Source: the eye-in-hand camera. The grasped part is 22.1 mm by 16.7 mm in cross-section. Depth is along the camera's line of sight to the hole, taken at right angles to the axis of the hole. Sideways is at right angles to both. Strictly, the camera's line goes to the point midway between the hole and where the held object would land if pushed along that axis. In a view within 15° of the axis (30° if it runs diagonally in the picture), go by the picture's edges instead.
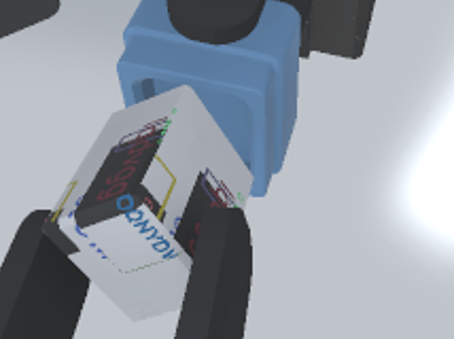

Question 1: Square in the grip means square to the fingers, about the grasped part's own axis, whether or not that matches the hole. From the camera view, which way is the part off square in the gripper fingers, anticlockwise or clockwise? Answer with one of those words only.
anticlockwise
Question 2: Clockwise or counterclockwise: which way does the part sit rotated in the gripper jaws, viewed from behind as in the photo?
Counterclockwise
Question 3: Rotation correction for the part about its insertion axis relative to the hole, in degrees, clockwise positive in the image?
+33
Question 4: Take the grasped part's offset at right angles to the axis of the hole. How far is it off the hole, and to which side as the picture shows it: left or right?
1.3 mm to the left
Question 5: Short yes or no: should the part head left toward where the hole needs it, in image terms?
No
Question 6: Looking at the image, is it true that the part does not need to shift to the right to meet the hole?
No
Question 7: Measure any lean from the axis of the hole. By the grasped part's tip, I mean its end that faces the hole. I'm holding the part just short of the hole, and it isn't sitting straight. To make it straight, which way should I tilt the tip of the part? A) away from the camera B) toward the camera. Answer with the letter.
B
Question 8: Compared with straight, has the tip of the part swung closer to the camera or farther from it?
farther
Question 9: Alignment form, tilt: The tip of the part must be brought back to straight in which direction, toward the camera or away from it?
The tip must be brought back 15° toward the camera.
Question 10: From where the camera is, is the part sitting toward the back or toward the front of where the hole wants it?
front
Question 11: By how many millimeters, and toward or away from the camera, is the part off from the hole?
4.7 mm toward the camera.
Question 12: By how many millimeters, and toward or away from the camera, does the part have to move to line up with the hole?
4.7 mm away from the camera.
